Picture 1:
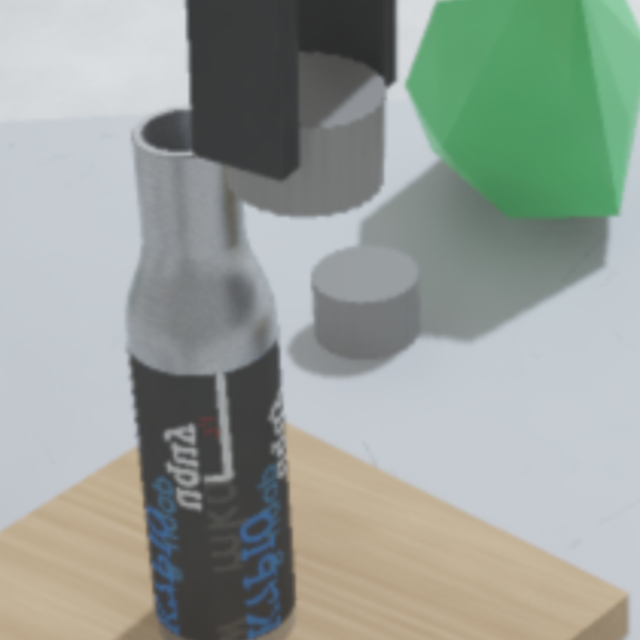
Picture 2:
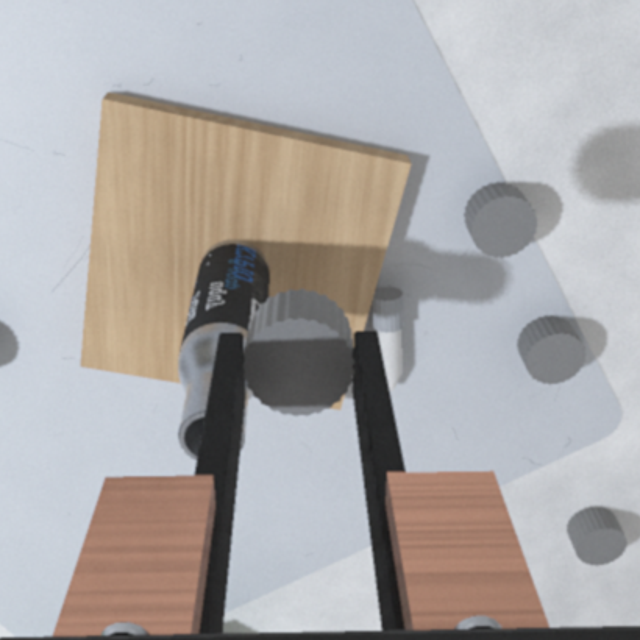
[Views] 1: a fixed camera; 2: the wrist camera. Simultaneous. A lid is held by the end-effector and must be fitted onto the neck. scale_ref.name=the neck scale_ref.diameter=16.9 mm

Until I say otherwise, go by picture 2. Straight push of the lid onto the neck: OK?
No. Swing the lid's back end 3 deg further from the camera, pivoting on its leading end. Shift the lid 19 mm to the left and 38 mm further from the camera. Then slide it straight on.

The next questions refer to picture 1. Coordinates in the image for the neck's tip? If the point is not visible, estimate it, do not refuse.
[184, 130]

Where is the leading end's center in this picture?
[305, 177]

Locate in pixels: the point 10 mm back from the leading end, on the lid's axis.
[305, 115]

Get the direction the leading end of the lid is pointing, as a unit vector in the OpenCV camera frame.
[0.00, 0.80, 0.60]

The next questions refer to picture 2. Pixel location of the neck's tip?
[211, 438]

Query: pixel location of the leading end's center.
[299, 336]

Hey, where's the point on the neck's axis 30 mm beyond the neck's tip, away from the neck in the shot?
[199, 521]

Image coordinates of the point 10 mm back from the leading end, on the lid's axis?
[298, 359]

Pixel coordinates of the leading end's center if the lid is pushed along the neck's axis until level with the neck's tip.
[299, 310]

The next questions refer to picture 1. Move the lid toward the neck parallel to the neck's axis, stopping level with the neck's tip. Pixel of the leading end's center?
[309, 251]

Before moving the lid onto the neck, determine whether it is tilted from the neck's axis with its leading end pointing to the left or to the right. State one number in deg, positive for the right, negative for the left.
-3

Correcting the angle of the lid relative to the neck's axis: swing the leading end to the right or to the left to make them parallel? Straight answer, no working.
Right

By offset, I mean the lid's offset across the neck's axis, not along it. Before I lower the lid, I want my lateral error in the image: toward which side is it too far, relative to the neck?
The right.
